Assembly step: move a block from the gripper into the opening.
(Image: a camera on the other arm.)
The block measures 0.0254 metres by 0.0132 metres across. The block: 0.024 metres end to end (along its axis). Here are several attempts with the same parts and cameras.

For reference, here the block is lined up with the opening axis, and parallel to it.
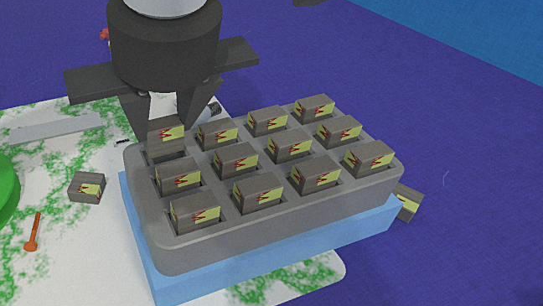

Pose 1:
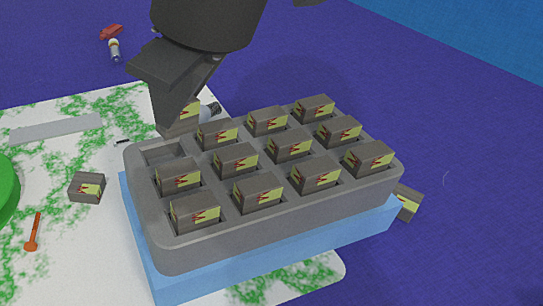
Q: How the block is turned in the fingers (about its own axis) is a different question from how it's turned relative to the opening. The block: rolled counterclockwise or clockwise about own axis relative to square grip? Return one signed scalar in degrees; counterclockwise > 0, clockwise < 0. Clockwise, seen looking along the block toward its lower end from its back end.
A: -31.1

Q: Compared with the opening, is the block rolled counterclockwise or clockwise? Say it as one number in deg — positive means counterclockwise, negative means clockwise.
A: 12.0

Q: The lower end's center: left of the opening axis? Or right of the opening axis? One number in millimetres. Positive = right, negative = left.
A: 9.3

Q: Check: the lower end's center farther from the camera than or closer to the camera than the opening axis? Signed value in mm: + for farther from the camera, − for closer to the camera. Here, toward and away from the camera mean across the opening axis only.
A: 0.4

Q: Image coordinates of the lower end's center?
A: [176, 130]

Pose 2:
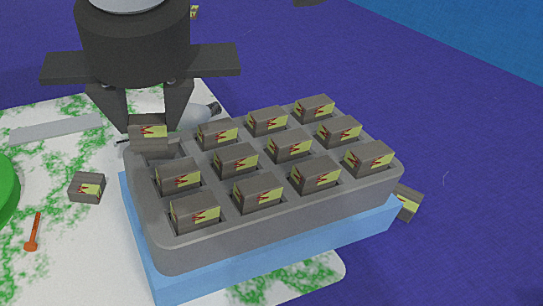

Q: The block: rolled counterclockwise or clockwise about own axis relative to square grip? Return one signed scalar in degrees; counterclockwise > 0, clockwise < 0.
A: 0.0

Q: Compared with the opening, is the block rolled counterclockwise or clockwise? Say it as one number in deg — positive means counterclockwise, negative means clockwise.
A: -18.2

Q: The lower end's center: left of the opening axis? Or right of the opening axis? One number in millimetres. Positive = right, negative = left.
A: -9.6

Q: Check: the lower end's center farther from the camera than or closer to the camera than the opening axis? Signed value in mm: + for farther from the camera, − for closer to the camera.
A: 1.4

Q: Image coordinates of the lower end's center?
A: [149, 145]
